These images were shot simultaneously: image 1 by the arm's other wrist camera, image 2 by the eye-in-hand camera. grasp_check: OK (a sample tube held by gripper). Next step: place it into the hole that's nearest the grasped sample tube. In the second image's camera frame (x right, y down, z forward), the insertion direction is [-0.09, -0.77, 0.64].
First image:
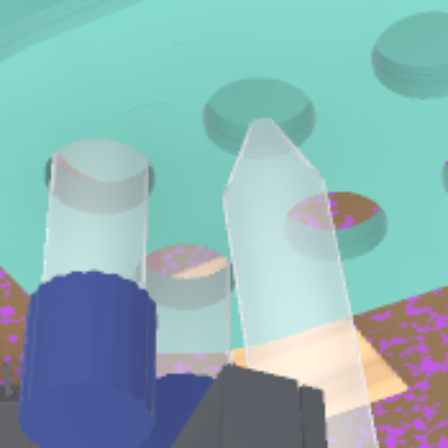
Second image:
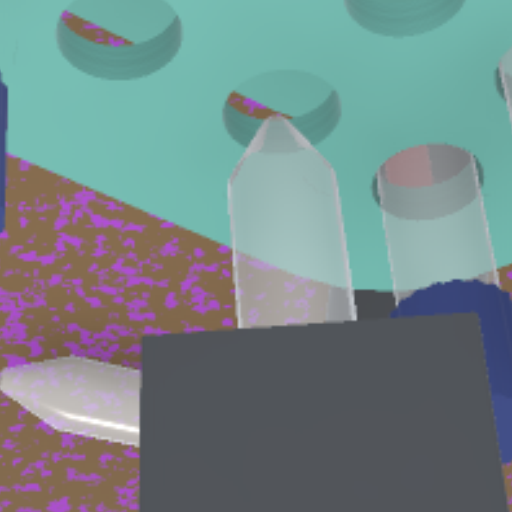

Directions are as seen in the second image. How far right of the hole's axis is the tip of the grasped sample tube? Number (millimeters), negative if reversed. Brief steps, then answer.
Tip at [275, 125], hole at [282, 112]
Gap along the axis ≈ 1.6 mm
Pushed straight in, it lands at [274, 113]
Its miss has a component of 7.7 px left
Scale that way ≈ 10.7 px/mm
Offset = 7.7 / 10.7 = 0.7 mm
Answer: -0.7

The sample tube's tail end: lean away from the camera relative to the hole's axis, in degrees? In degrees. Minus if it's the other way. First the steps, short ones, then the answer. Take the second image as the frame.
If it were straight, the sample tube would be seen about 46° from end-on
It's seen about 39° from end-on
Its tail end leans 46 - 39 = 7° towards the camera, so its tip points away from the camera
Answer: -7
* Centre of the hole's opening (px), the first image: [259, 119]
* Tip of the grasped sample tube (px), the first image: [262, 125]
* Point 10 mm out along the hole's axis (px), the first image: [261, 194]
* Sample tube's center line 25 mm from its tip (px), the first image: [299, 334]
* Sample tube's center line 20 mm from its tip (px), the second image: [292, 273]
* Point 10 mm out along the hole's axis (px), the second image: [291, 192]
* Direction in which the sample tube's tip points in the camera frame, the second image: [-0.08, -0.68, 0.73]
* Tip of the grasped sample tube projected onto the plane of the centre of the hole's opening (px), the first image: [261, 114]
